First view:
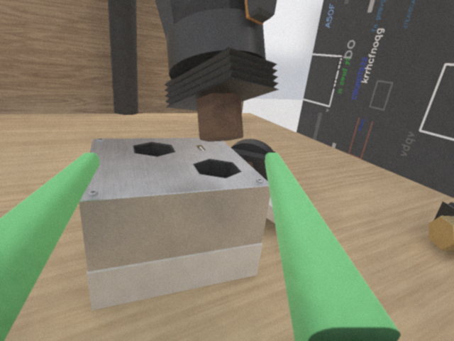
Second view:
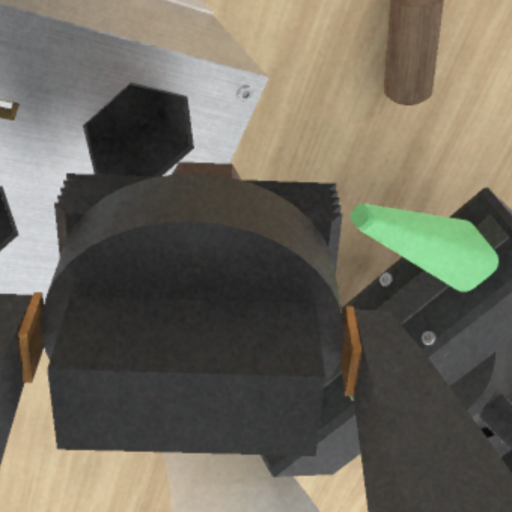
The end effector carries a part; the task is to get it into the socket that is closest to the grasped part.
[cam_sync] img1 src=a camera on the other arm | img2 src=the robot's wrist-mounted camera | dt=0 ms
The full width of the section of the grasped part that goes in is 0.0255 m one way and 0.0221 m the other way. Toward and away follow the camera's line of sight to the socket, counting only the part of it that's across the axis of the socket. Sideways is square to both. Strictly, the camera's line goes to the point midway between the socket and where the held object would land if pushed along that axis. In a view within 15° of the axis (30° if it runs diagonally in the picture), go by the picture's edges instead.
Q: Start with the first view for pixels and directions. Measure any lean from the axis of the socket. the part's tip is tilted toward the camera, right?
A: yes
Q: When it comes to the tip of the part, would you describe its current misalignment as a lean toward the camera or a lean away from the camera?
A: Toward
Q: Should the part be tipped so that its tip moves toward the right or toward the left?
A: Its tip should move toward the left.
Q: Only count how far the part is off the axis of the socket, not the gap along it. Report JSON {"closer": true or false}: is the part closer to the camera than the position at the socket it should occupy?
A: {"closer": true}
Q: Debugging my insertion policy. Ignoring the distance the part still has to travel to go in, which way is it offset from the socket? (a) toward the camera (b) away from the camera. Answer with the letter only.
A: a
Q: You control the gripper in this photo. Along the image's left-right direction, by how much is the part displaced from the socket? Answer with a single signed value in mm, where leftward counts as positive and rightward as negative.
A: -1.3 mm
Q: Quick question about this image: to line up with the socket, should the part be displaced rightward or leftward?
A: It should be displaced leftward.
